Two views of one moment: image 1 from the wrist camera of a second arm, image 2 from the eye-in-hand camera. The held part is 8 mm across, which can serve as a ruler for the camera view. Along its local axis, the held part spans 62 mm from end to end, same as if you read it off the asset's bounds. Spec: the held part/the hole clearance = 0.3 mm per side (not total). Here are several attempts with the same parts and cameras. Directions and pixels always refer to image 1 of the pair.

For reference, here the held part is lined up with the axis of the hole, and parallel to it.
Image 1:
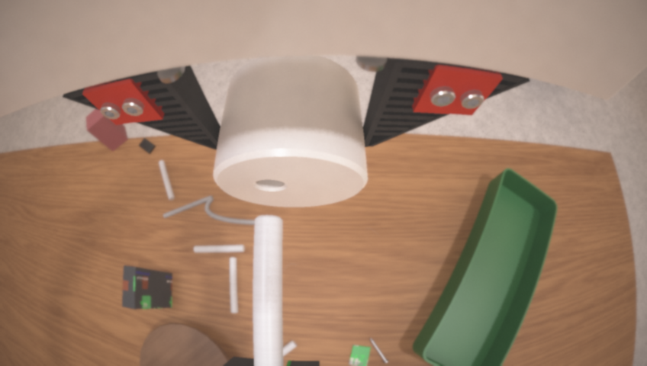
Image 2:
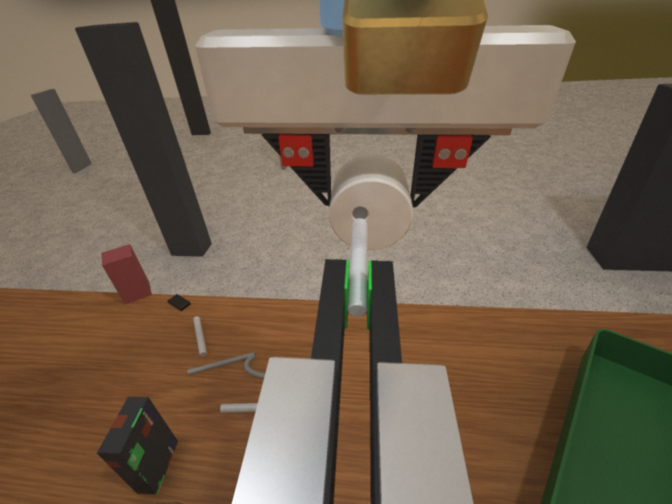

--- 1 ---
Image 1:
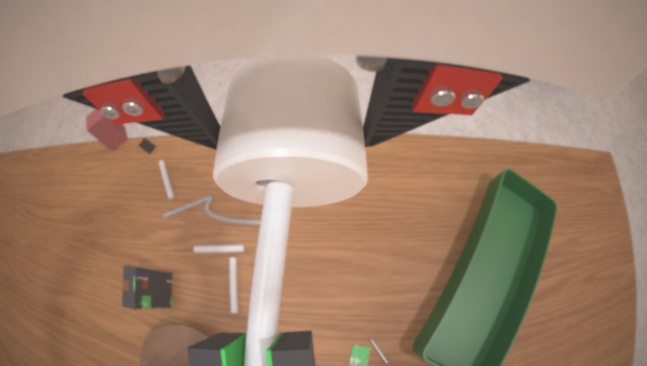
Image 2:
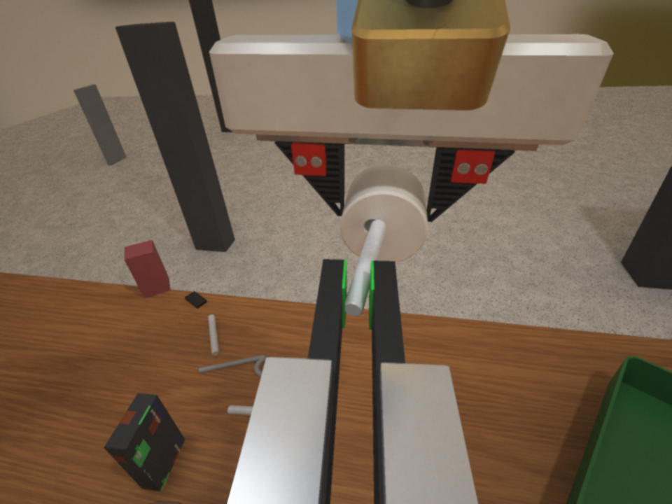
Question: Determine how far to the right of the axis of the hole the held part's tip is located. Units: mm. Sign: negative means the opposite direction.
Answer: 3.1
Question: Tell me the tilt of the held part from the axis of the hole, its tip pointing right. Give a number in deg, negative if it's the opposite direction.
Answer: 6
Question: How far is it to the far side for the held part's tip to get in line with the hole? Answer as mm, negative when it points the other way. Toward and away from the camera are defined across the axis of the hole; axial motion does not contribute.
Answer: 2.1
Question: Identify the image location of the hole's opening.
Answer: (270, 185)
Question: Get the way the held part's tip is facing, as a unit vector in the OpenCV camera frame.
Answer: [0.10, -0.93, 0.36]
